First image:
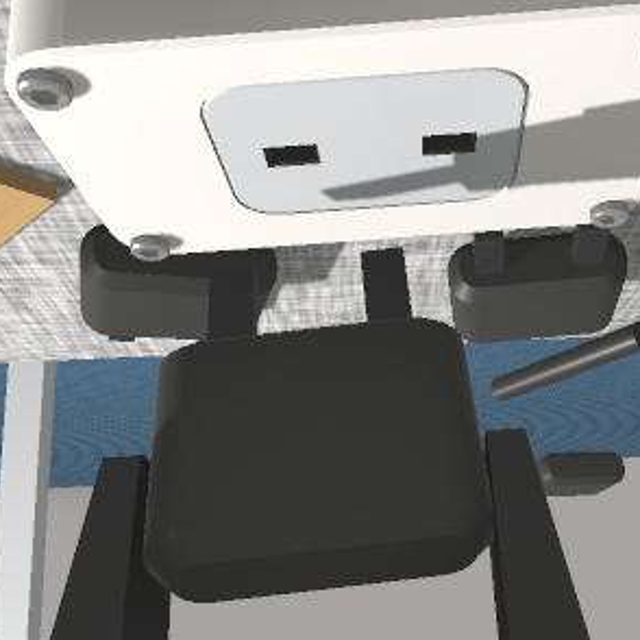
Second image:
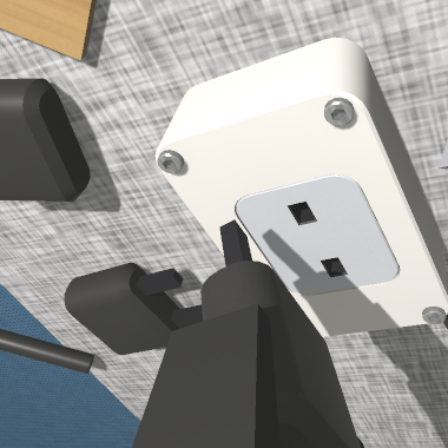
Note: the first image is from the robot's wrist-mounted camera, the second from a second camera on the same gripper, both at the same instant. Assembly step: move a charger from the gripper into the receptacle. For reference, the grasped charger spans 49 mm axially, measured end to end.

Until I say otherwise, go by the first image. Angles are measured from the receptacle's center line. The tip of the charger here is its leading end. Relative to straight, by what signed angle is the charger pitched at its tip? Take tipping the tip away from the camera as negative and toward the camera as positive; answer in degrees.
-20°
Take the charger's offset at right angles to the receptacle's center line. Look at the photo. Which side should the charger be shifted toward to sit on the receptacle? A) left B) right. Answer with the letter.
B
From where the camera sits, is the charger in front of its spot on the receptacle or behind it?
behind
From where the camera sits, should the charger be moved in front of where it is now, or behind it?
in front
